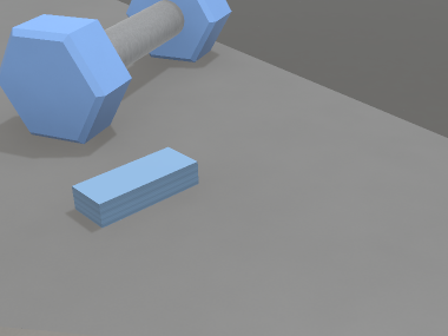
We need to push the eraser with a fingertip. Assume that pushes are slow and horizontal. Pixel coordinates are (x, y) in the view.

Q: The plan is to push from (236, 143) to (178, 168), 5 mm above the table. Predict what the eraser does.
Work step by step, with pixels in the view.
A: In the view, it goes mostly left.
The center of mass is at (137, 184).
The push's line passes through the center of mass.
Pushing left, through the center of mass, slides it with almost no turn.
Answer: It slides along with almost no turn.
